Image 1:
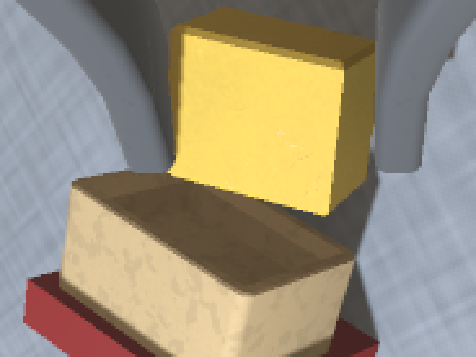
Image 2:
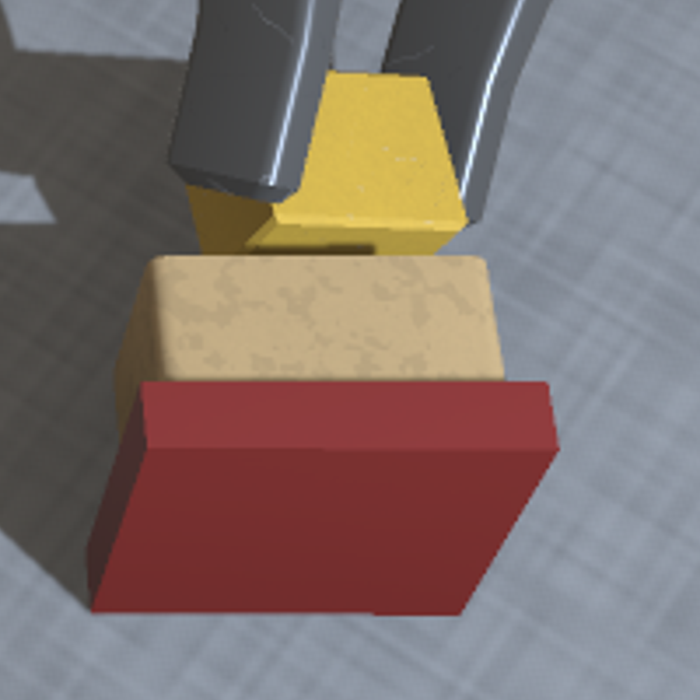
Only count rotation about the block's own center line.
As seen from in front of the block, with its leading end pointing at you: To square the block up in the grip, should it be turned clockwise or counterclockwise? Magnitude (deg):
clockwise, 20°
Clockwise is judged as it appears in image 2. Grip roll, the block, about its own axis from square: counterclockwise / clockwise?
counterclockwise
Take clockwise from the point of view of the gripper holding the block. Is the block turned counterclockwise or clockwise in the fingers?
clockwise
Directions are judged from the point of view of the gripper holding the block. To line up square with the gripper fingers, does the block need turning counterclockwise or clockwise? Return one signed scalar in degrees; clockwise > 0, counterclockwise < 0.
-20
